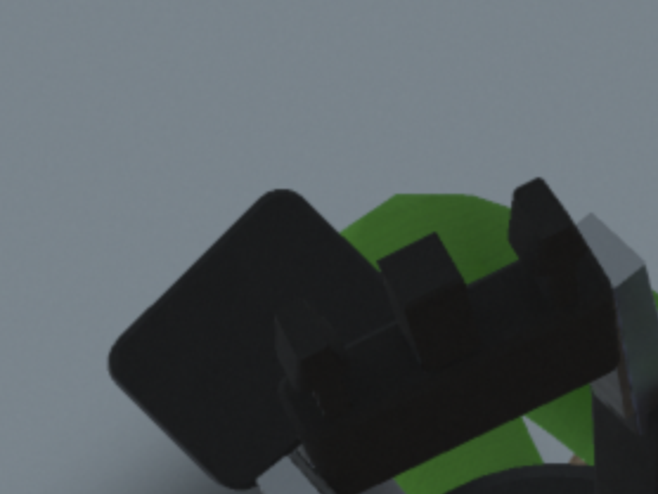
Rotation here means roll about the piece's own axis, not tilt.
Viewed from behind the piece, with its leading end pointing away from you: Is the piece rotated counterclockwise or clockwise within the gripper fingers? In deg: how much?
13° counterclockwise
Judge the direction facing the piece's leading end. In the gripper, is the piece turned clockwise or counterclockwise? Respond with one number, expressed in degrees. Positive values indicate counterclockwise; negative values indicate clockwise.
-13
